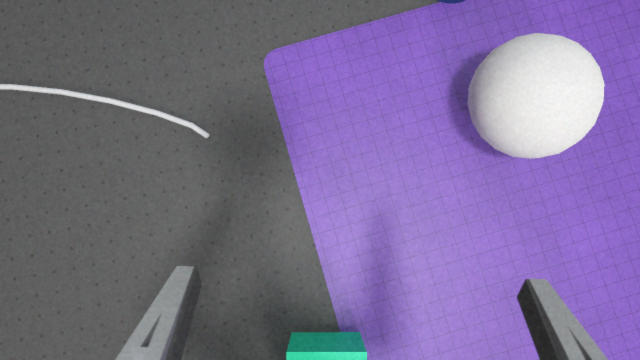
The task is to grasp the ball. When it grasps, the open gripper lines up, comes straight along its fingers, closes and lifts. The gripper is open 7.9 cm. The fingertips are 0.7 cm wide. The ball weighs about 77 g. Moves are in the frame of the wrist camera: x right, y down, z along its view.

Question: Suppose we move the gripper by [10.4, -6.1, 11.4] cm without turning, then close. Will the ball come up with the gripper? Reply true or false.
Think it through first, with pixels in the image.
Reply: Open fingertips: [467, 105] and [624, 110]
Their height above the table: 3.6 cm
Way in: clear.
The fingers overlap it by 2.3 cm from their tips.
Width at the pads: 5.9 cm
Once gripped, the pads press on it about 15° from head-on.
Weight: about 77 g
Center of mass: [531, 97]
The pads can hold that.
Answer: true
